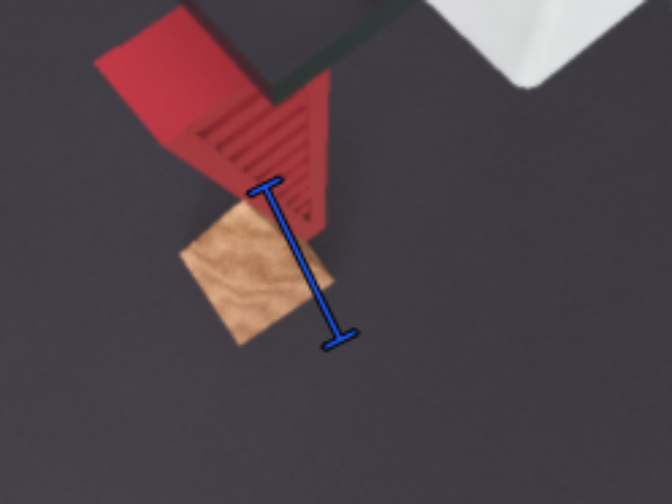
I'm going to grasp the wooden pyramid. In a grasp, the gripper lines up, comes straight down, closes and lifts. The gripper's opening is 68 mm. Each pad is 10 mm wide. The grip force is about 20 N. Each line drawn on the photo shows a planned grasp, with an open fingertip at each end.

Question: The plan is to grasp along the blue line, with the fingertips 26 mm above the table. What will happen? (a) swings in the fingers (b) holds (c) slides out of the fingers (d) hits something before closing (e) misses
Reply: b
